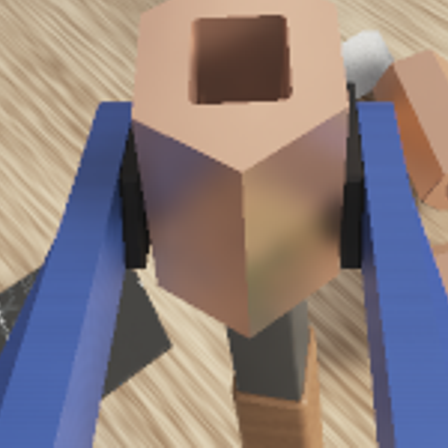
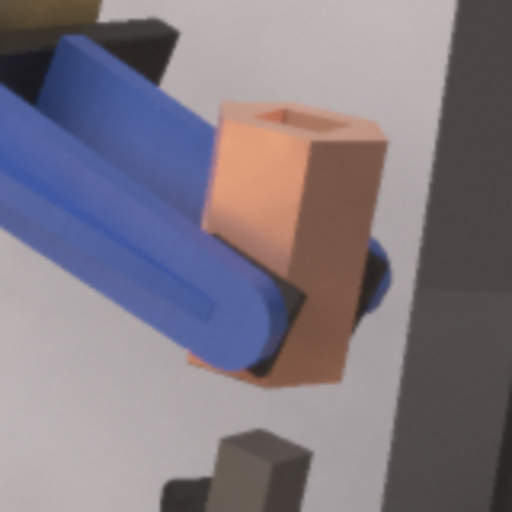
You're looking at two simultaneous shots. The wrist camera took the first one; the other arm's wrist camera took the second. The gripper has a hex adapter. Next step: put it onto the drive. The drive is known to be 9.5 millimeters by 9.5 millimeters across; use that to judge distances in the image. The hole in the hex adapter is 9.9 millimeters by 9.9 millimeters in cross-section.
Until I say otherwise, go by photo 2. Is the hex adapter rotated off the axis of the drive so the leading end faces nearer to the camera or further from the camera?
Further
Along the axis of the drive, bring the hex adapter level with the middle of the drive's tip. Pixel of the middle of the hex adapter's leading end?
(245, 435)
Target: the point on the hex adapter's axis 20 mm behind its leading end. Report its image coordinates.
(286, 213)
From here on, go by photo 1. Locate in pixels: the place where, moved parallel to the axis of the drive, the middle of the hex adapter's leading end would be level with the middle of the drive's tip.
(253, 276)
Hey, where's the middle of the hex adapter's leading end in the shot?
(247, 228)
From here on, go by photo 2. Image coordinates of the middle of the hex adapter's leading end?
(261, 358)
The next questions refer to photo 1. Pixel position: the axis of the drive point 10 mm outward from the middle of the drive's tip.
(253, 203)
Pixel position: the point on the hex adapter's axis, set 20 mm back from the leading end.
(242, 129)
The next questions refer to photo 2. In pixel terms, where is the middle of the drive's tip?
(266, 445)
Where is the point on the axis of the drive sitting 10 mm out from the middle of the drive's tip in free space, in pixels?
(281, 375)
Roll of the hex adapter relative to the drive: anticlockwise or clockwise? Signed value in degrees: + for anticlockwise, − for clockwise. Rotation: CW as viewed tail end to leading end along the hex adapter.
12
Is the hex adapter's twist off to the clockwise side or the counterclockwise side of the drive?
counterclockwise
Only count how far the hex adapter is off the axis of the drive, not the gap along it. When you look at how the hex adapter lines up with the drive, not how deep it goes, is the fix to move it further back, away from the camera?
No
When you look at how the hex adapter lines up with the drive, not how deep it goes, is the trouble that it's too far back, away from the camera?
Yes
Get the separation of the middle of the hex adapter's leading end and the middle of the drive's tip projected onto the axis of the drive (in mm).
11.2
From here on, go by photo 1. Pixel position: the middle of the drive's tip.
(259, 246)
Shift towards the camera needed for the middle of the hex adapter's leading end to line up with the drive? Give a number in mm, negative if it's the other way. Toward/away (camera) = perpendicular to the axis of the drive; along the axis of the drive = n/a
-3.5
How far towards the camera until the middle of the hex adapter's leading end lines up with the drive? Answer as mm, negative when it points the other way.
-3.5
